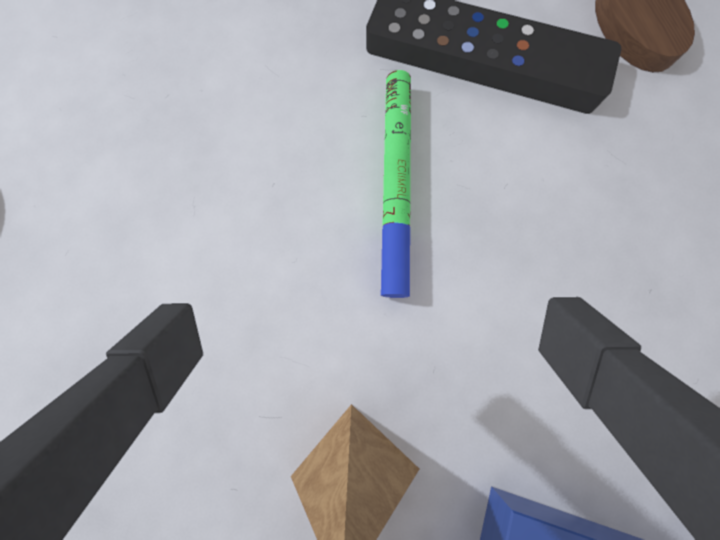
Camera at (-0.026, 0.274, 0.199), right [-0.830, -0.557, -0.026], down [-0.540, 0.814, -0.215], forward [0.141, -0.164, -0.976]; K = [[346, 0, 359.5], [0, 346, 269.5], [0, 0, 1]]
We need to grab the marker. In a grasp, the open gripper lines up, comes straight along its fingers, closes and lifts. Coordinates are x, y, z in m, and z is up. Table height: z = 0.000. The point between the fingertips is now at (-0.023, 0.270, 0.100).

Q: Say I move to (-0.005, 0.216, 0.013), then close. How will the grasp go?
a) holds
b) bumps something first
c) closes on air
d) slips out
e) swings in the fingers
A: a
